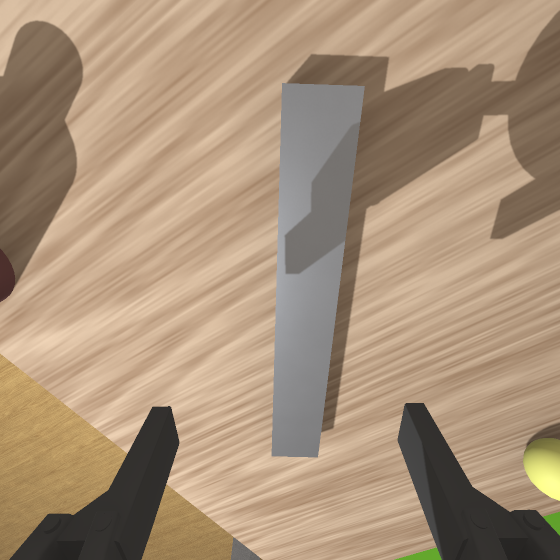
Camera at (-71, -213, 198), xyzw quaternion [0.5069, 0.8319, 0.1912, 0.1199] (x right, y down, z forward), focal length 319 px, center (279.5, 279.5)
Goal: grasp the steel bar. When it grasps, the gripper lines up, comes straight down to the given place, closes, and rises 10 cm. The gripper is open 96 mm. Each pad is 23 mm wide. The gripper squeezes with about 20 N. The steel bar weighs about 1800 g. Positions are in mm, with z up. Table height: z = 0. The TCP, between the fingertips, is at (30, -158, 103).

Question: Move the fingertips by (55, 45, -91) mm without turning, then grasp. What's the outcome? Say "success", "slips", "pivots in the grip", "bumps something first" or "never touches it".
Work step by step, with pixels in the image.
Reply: Open fingertips: (241, 388) and (365, 387)
Their height above the table: 12 mm
Way in: clear.
The fingers overlap it by 10 mm from their tips.
Width at the pads: 39 mm
Once gripped, the pads press on it head-on.
Weight: about 1800 g
Center of mass: (304, 314), 67 mm horizontally from the middle of where it's gripped
That's more twist than the pads can resist.
Answer: pivots in the grip

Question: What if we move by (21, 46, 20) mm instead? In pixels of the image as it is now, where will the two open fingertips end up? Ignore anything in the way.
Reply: (247, 531) and (474, 529)

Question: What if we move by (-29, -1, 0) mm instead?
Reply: (197, 378) and (444, 374)
